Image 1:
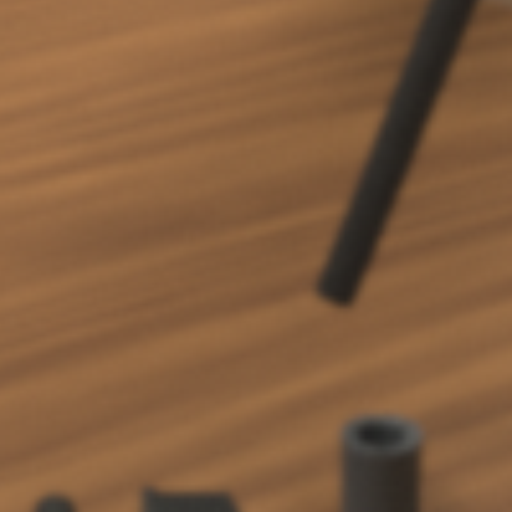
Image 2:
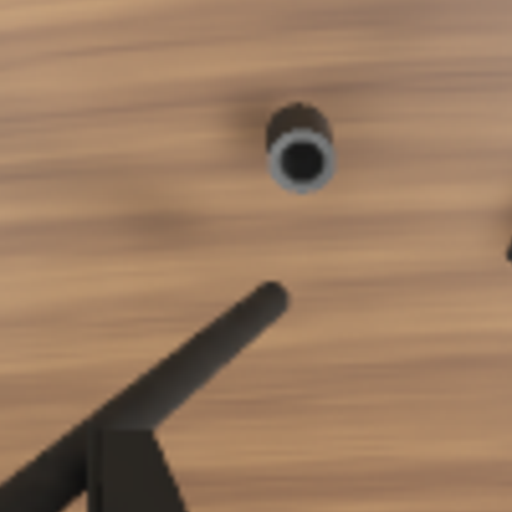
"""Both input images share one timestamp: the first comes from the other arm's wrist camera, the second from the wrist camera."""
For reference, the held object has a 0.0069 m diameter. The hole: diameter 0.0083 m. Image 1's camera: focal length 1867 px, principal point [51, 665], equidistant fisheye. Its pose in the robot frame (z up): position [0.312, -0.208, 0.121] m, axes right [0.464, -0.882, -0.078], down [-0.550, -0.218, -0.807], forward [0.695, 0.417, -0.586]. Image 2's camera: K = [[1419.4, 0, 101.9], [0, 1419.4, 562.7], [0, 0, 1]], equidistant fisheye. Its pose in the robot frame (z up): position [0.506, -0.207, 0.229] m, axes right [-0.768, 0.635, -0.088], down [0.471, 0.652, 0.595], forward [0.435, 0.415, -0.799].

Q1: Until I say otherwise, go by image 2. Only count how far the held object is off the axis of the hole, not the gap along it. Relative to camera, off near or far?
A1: Far

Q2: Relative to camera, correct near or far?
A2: Near

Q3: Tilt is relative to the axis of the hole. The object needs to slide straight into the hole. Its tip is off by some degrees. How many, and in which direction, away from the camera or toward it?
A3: 15 degrees, away from the camera.

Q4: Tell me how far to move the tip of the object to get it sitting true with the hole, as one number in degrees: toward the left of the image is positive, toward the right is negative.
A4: 14°

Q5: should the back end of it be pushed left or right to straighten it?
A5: right

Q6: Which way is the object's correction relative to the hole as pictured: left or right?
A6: Right

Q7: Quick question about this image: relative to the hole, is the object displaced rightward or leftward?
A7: It's displaced leftward.

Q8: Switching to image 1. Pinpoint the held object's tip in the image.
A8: [334, 295]

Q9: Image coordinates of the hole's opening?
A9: [381, 433]

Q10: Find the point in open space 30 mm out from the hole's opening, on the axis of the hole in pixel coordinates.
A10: [383, 255]

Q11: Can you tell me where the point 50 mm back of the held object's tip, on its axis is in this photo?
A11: [444, 22]

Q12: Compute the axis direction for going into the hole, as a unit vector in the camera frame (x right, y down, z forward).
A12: [0.08, 0.81, 0.59]

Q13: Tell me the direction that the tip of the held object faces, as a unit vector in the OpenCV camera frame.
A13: [-0.26, 0.72, 0.65]

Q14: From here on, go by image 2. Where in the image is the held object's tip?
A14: [271, 299]

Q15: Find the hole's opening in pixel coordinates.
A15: [302, 162]

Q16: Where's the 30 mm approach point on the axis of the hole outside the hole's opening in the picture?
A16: [308, 224]

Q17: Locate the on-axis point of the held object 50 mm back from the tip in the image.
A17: [194, 363]

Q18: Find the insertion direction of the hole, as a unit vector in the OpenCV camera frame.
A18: [0.09, -0.59, 0.80]

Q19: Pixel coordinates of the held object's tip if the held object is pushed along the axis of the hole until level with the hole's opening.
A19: [270, 269]

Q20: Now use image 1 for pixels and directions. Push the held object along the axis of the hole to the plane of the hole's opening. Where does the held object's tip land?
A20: [335, 369]
